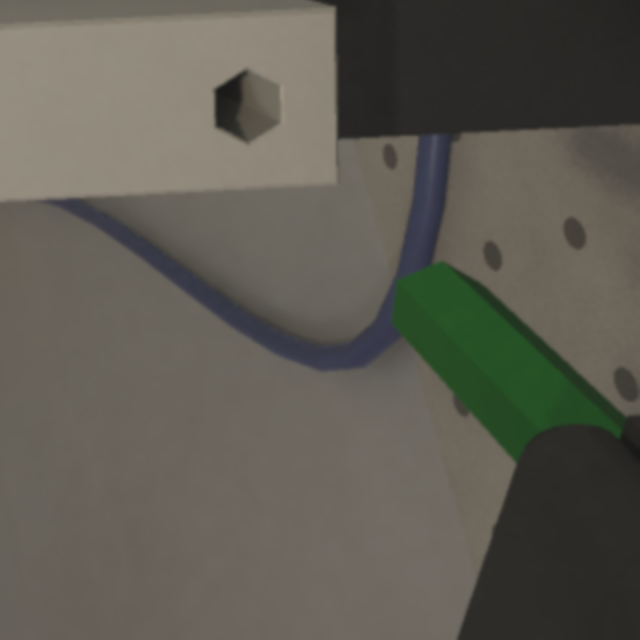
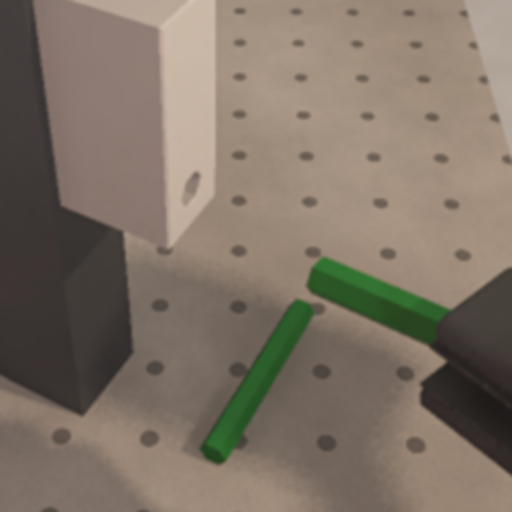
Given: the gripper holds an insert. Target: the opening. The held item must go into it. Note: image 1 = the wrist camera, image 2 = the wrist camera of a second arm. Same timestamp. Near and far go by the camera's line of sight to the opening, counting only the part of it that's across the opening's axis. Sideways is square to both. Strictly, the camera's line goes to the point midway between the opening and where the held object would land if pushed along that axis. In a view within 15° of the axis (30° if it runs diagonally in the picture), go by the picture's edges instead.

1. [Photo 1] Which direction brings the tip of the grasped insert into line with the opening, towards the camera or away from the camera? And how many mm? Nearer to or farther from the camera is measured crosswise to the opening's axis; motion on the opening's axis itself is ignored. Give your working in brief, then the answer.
Photo 1: tip at x=436, y=303, opening at x=249, y=106
Photo 2: tip at x=317, y=274, opening at x=191, y=189
Let g be the gap along the axis, d the offset away from photo 1's camera, and s the offset downward in photo 1
s ≈ 8.4 mm
In photo 1 it looks 20.6 mm out along the axis: 0.47 g + 0.88 d - 0.05 s = 20.6
In photo 2 it looks 29.7 mm out along the axis: 0.93 g + 0.1 d - 0.37 s = 29.7
Solving: g = 34.7 mm, d = 5.4 mm
Answer: 5.4 mm towards
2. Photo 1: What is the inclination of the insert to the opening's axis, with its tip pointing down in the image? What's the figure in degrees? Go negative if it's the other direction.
-10
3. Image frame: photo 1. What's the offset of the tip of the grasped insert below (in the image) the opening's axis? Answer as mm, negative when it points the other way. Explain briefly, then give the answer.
Tip at x=436, y=303, opening at x=249, y=106
Gap along the axis ≈ 34.9 mm
Pushed straight in, it lands at x=250, y=190
Its miss has a component of 72.6 px down in the image
Scale that way ≈ 8.66 px/mm
Offset = 72.6 / 8.66 = 8.4 mm
Answer: 8.4
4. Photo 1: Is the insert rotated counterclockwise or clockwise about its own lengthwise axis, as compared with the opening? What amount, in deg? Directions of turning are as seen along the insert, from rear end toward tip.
3 degrees clockwise
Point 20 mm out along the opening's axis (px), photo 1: x=343, y=152
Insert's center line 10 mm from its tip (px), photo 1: x=497, y=365
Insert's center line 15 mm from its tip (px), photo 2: x=382, y=303
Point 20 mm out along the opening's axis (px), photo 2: x=272, y=220
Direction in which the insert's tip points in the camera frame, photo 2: [-0.78, -0.33, 0.53]
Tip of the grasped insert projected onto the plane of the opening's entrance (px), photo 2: x=168, y=215
